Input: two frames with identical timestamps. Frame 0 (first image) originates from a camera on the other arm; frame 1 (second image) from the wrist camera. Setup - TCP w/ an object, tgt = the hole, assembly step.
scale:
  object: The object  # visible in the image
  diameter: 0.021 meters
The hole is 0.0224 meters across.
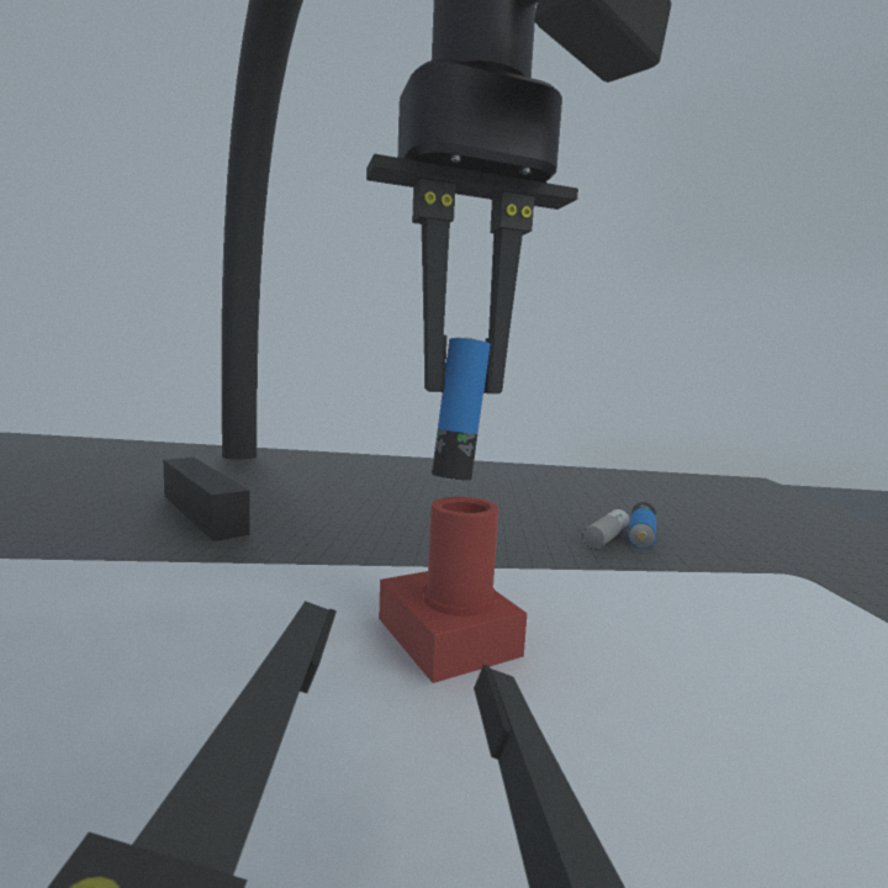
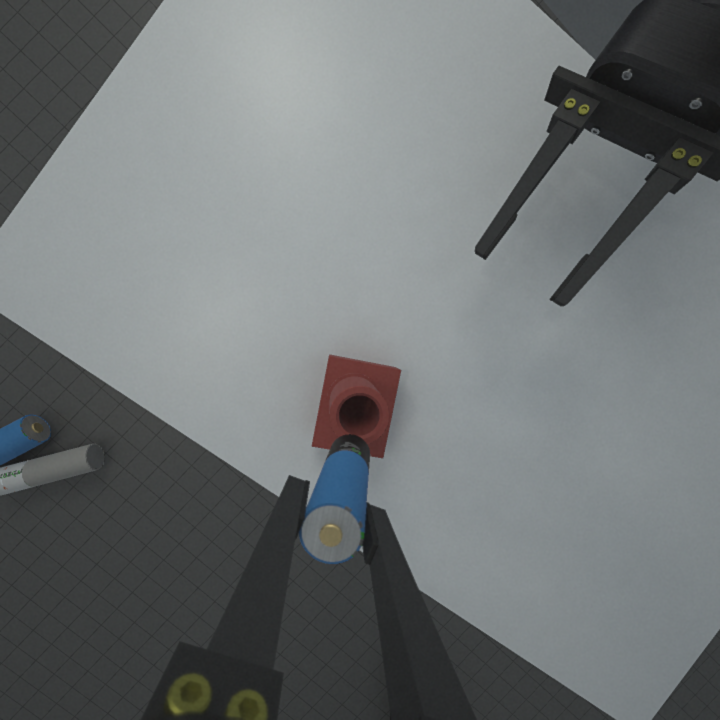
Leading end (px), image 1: (451, 477)
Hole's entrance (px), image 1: (464, 505)
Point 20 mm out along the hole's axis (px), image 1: (467, 464)
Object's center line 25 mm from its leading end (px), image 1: (458, 429)
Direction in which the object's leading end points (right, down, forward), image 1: [-0.13, 0.99, 0.05]
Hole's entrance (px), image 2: (359, 416)
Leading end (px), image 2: (349, 453)
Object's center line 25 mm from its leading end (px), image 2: (345, 474)
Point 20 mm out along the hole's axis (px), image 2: (362, 425)
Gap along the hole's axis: 10 mm
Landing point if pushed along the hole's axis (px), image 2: (349, 447)
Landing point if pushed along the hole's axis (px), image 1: (450, 495)

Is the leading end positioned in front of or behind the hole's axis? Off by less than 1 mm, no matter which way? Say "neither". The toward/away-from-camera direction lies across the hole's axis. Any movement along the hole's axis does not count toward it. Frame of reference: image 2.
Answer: Behind

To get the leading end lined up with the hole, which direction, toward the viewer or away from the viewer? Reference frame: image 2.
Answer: Toward

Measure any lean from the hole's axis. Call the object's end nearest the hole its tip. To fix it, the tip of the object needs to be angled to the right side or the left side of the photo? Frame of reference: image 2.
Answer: It needs to be angled to the left side.

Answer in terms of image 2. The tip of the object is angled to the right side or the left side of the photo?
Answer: It is angled to the right side.

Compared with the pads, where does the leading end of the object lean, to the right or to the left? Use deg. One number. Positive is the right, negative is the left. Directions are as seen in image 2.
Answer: 7
